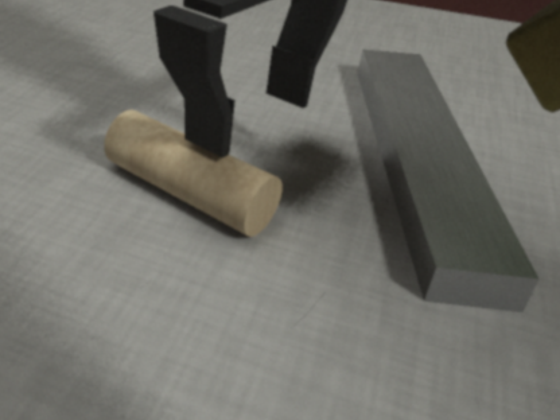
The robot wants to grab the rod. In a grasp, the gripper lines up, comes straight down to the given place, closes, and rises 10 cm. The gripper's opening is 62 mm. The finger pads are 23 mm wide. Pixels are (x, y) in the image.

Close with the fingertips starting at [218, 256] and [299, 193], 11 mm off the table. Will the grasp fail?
No.
